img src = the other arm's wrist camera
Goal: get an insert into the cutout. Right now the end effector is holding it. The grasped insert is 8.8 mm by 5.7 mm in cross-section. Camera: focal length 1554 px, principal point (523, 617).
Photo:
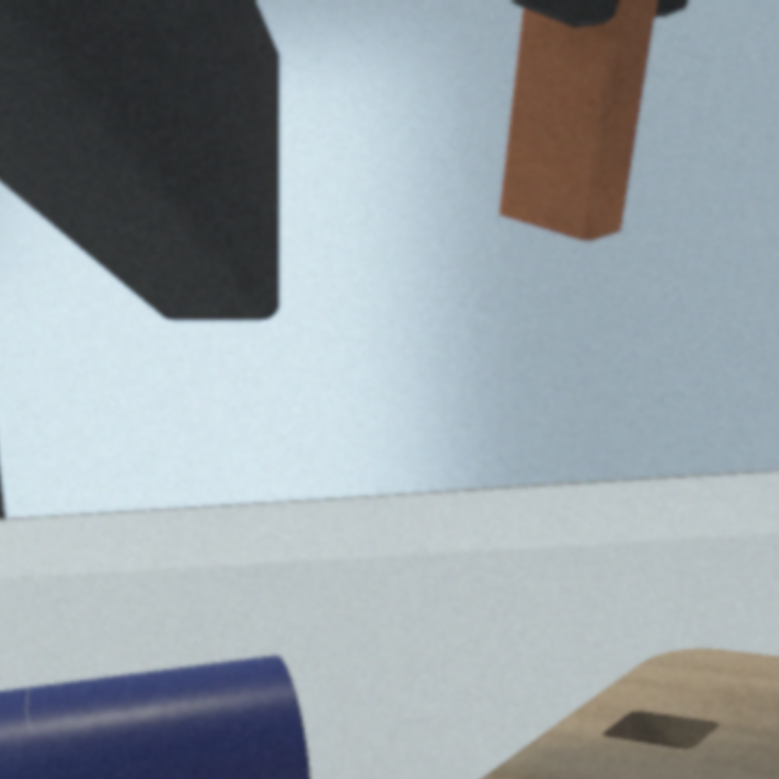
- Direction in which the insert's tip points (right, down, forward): [-0.12, 0.86, 0.49]
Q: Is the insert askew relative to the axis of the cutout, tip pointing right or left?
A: Left
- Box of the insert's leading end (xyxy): [495, 203, 624, 242]
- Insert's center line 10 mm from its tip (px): (577, 94)
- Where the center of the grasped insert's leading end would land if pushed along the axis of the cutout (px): (612, 722)
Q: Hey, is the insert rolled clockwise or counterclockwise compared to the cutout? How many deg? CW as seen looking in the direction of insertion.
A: 0°
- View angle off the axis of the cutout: 66°
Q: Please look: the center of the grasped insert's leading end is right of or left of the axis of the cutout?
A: Left
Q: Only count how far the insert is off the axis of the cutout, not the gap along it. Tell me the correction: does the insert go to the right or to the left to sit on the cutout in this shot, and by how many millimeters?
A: To the right, 4 millimeters
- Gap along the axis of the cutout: 4.4 cm
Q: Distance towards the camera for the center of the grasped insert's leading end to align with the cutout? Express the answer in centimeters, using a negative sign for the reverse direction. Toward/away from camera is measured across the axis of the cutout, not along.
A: 0.2
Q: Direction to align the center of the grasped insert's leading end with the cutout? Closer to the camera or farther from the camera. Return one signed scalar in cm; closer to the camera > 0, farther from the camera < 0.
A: 0.2
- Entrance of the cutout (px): (660, 729)
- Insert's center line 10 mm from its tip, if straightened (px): (546, 92)
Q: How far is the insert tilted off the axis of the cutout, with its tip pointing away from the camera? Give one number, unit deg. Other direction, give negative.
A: 10
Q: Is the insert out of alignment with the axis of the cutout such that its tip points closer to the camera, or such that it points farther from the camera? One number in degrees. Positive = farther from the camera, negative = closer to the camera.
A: 10
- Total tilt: 17°
